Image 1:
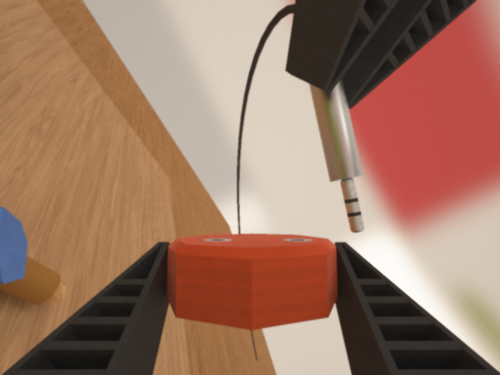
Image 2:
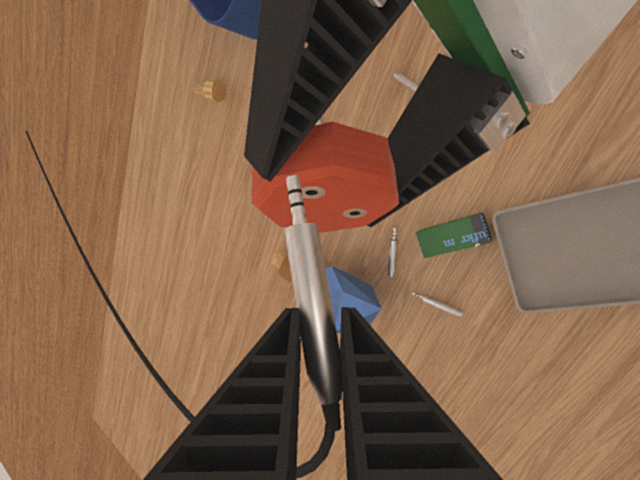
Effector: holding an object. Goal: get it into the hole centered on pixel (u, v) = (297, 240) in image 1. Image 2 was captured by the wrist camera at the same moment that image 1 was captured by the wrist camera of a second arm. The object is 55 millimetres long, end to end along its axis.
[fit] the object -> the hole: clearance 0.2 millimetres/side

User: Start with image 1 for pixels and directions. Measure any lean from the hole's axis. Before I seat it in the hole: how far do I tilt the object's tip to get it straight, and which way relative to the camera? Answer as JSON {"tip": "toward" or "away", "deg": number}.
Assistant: {"tip": "toward", "deg": 4}
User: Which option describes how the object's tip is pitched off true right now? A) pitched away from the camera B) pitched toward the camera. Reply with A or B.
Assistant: A
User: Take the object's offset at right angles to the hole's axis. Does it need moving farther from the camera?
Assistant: Yes.
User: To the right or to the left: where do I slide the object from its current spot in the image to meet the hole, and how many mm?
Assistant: To the left, 16 mm
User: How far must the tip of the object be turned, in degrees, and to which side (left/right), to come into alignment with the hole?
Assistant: 10 degrees, left
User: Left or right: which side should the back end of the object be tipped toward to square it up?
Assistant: Right
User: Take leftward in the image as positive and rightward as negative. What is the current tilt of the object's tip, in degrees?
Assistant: -10°
